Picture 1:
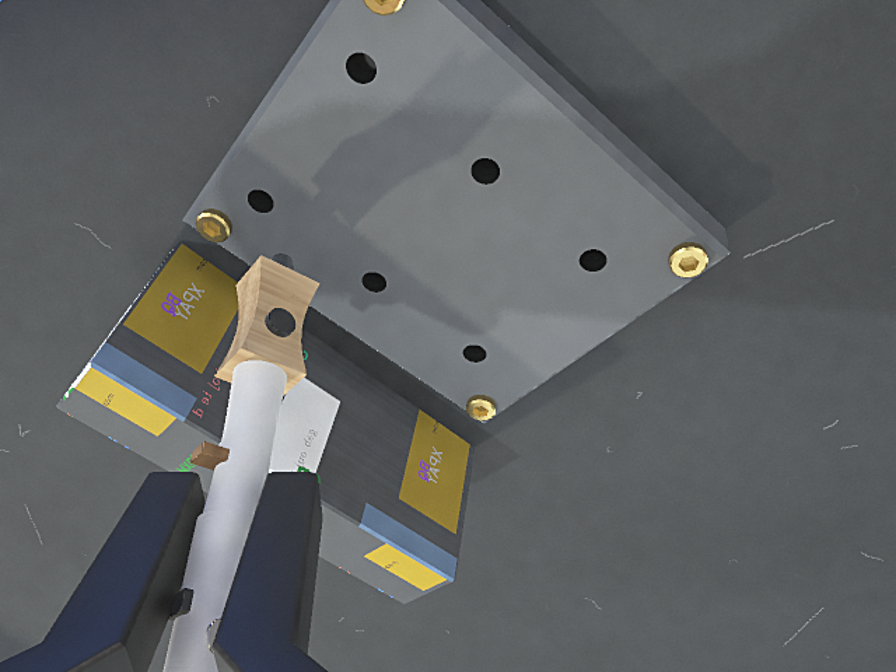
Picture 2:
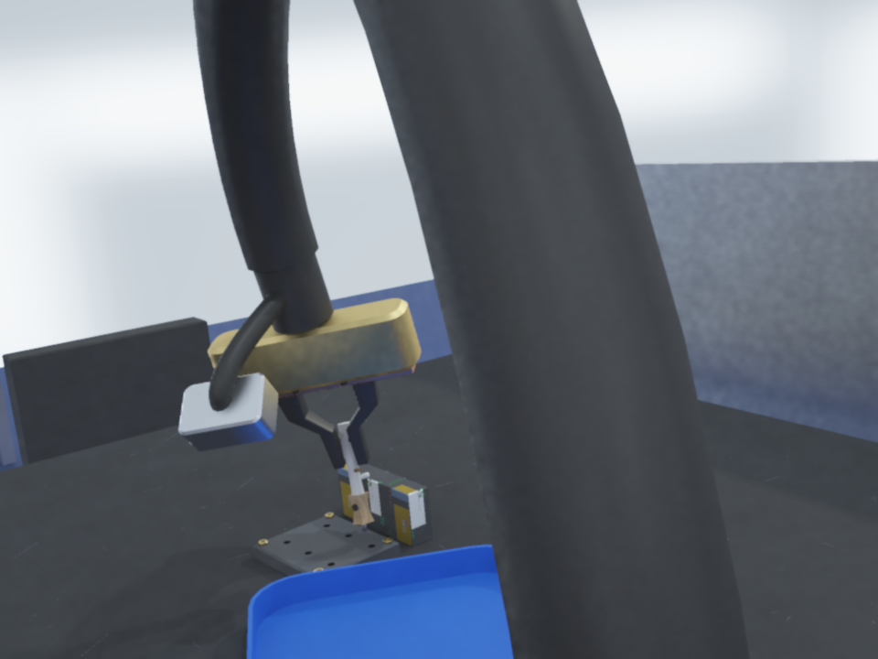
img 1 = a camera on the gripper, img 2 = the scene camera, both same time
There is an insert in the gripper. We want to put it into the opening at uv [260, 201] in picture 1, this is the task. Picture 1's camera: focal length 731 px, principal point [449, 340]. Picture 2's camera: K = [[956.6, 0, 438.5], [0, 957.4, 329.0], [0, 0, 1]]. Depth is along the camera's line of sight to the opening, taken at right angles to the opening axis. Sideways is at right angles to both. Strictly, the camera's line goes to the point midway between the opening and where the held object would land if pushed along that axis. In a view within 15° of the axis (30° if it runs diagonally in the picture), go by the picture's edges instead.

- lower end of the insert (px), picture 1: [282, 260]
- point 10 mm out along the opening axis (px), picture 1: [242, 230]
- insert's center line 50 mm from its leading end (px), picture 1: [234, 508]
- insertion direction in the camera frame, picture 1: [0.14, -0.66, 0.74]
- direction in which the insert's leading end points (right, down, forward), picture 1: [0.00, -0.79, 0.61]
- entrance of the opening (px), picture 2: [371, 546]
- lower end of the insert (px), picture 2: [365, 531]
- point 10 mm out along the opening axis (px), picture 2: [370, 532]
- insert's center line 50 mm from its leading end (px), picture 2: [351, 460]
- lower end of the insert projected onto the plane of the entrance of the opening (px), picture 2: [366, 541]
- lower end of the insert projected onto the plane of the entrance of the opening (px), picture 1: [294, 237]
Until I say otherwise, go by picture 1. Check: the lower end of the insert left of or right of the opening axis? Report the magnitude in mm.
right, 9 mm
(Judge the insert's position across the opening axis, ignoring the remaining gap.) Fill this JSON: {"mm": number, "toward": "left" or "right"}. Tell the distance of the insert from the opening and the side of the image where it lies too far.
{"mm": 9, "toward": "right"}
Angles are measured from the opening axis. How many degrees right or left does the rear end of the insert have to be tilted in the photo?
13° left.
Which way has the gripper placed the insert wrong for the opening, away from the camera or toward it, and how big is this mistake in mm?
Away from the camera, 3 mm.
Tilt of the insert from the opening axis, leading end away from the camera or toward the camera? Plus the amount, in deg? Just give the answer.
toward, 5 deg
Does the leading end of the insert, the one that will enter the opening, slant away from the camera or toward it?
toward
